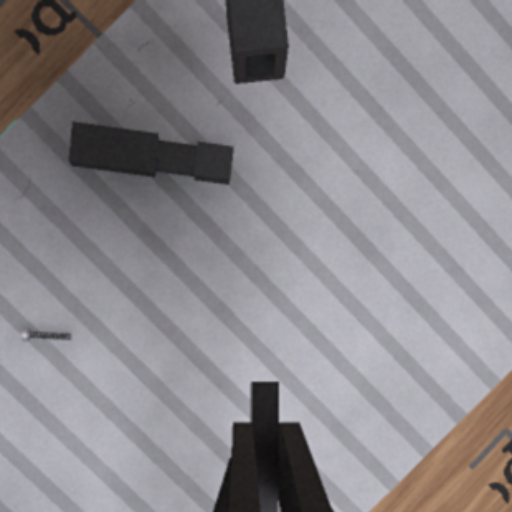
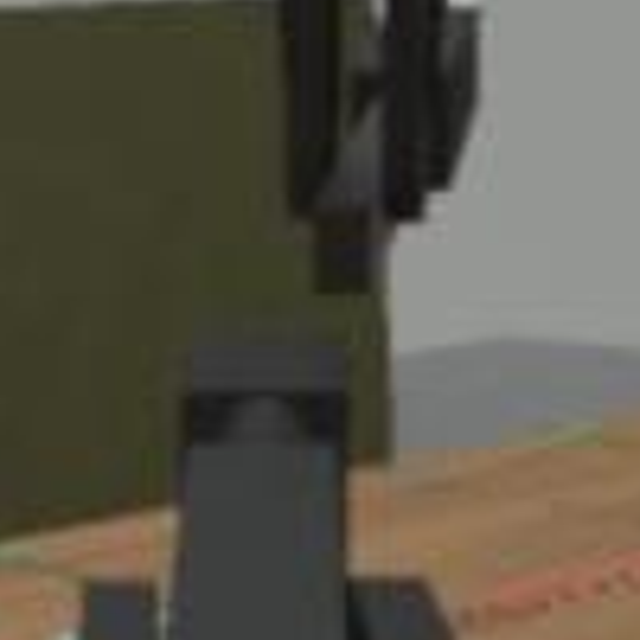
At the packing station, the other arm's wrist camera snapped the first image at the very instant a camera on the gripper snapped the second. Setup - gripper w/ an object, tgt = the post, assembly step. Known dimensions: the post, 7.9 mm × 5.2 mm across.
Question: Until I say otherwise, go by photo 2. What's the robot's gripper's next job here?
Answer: Tilt the object's tail end 7° to the left, pivoting on its leading end. Shift the object 1.1 mm to the left and 1.4 mm toward the bottom of the picture. Then push it straight on.
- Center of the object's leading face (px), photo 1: (260, 66)
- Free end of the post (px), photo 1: (264, 382)
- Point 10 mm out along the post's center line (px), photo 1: (264, 331)
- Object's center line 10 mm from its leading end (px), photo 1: (254, 16)
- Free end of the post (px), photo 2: (343, 251)
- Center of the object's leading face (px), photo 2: (267, 428)
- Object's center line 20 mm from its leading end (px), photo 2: (263, 520)
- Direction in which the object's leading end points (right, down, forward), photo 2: [0.04, -0.28, 0.96]
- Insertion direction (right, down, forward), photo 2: [0.15, -0.28, 0.95]
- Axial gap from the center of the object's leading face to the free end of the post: 61.9 mm
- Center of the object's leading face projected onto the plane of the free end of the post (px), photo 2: (355, 236)
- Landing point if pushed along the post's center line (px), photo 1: (259, 381)
